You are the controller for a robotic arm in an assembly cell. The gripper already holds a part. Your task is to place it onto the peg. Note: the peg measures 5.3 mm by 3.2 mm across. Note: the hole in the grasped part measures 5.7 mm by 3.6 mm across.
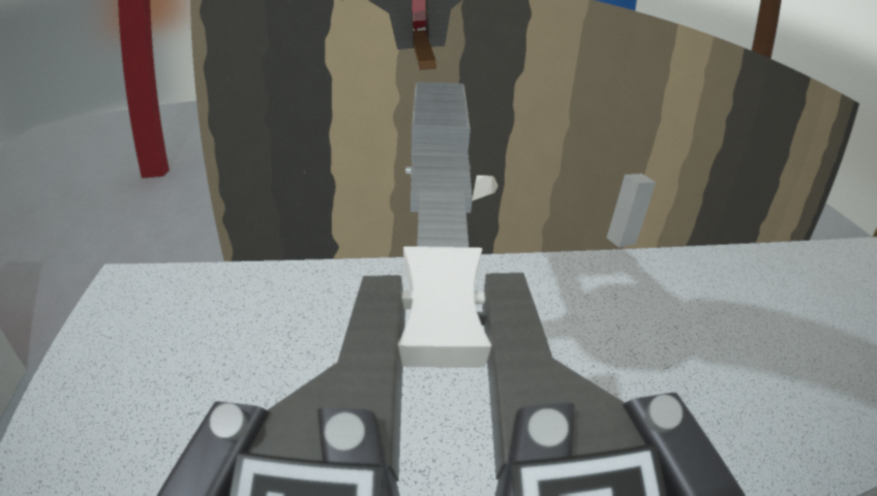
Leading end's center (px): (439, 100)
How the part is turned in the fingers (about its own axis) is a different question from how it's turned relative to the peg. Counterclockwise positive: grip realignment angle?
+3.4°
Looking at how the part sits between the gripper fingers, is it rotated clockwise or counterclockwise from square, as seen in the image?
Clockwise
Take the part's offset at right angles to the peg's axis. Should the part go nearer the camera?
Yes
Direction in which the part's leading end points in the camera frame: [-0.01, -0.73, 0.68]
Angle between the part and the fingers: 1.3°
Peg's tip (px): (428, 66)
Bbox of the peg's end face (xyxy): [422, 63, 434, 68]
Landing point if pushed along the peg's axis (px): (430, 70)
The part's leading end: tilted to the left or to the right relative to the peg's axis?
Right
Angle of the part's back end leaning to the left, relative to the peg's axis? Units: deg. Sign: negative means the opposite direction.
+7.1
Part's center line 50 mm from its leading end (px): (441, 228)
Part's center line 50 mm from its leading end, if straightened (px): (476, 226)
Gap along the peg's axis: 21 mm
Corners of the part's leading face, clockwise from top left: (415, 81), (464, 83), (461, 117), (415, 116)
